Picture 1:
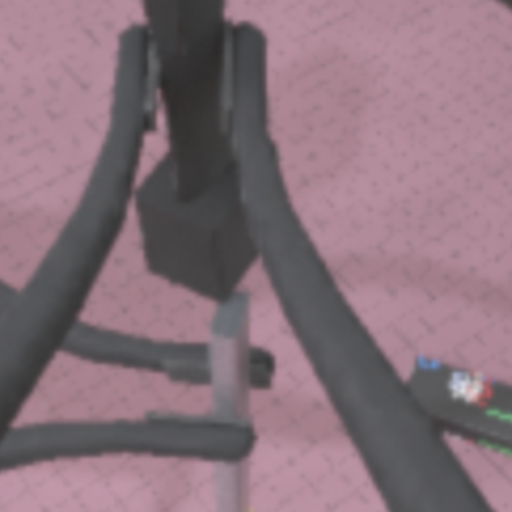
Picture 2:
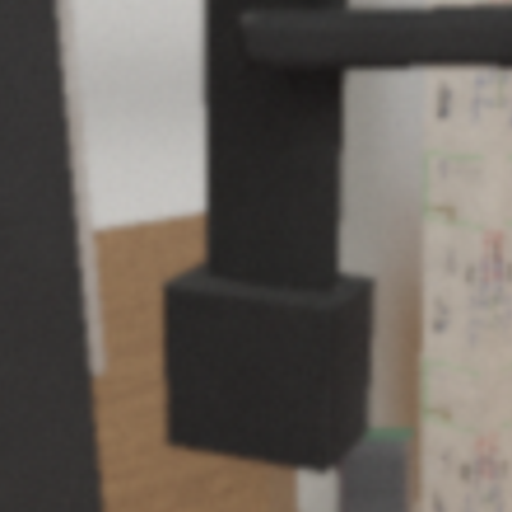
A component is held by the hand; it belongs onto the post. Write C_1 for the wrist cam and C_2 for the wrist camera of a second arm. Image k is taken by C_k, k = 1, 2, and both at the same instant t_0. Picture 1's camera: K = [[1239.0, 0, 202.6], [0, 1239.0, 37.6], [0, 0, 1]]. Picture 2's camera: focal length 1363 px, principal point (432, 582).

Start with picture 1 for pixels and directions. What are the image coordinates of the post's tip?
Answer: (229, 312)
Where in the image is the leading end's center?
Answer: (215, 245)
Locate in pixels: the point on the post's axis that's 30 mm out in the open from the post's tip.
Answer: (227, 144)
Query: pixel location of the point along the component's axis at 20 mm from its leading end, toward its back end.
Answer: (203, 143)
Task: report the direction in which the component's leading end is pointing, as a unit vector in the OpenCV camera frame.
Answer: [0.08, 0.74, 0.66]
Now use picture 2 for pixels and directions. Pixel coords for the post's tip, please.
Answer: (375, 432)
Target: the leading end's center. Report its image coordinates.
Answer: (269, 439)
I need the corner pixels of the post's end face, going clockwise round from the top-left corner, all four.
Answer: (336, 426), (415, 426), (414, 438), (334, 438)
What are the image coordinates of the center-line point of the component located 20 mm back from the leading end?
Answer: (272, 227)
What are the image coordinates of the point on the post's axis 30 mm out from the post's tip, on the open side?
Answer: (369, 112)
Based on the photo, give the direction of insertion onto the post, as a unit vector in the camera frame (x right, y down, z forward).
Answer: [0.00, 0.91, 0.42]
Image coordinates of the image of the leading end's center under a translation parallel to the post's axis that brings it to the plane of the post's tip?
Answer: (270, 447)
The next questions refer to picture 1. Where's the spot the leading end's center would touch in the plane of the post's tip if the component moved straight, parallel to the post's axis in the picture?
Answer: (215, 249)
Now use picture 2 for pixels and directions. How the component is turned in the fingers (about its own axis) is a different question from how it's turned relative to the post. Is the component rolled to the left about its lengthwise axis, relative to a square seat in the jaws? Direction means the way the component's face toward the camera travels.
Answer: Yes
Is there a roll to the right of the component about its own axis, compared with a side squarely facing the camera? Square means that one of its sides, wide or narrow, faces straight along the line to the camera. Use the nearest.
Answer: No
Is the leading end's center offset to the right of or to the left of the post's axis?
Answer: Left
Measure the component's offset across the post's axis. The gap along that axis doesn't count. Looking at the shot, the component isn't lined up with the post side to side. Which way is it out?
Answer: Left
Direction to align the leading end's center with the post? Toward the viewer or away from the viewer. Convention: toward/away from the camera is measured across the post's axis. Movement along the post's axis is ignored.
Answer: Away
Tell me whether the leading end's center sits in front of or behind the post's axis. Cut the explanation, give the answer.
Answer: In front
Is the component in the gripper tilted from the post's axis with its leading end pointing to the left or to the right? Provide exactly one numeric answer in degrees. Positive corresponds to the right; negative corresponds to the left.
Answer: -3
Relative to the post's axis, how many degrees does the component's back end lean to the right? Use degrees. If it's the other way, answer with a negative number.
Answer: 3
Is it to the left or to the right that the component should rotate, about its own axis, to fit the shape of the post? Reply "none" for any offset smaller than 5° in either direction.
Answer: Right
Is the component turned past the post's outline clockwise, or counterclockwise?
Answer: clockwise
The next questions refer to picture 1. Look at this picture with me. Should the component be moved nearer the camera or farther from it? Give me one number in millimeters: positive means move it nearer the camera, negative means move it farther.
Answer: +10.8 mm
